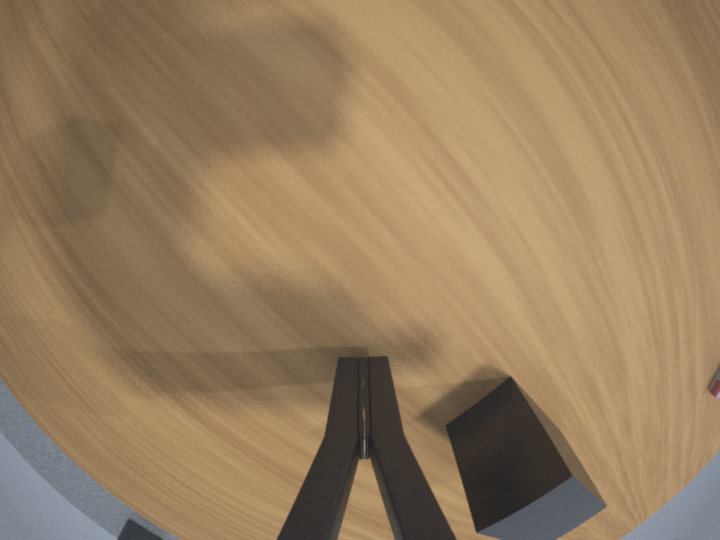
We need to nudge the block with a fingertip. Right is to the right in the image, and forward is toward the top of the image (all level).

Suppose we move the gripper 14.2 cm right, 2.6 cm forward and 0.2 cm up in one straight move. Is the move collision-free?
Yes
